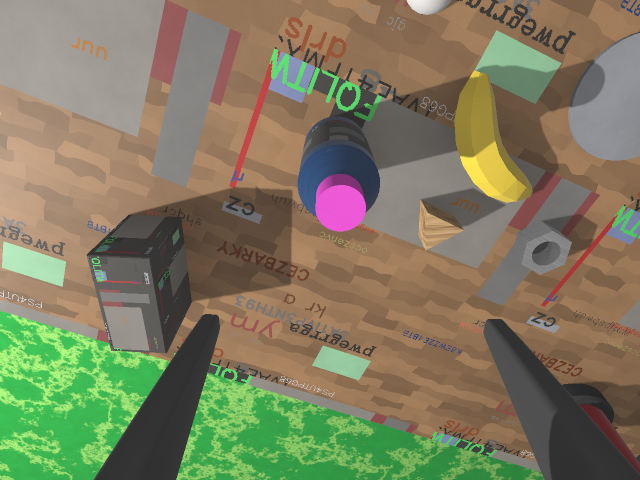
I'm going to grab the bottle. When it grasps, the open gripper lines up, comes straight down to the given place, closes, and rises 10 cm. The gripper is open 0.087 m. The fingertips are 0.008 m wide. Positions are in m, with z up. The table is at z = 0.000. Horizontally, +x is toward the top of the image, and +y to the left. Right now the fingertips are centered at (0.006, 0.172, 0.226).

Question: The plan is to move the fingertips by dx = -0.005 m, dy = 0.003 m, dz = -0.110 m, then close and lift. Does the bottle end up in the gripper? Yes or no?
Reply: Yes
